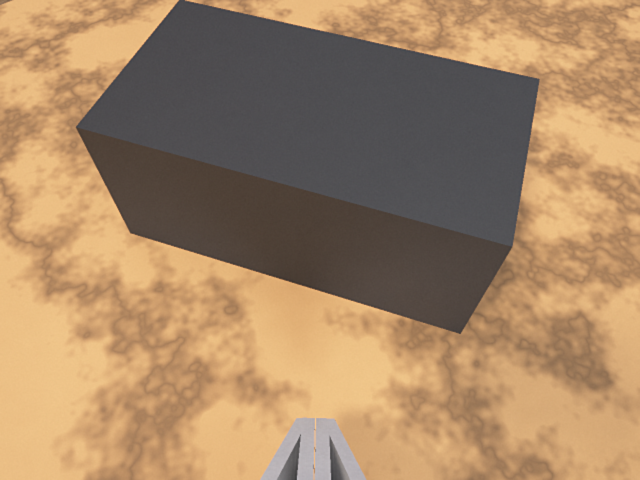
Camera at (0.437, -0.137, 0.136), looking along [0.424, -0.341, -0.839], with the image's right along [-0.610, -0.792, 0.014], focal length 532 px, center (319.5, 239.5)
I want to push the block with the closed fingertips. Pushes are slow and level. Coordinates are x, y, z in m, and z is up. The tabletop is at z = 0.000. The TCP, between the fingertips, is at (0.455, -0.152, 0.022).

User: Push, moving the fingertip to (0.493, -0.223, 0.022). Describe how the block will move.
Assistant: It slides, and turns counterclockwise by about 35° (seen from above).

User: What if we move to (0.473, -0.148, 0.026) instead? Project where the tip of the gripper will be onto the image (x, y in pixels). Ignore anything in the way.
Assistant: (247, 381)
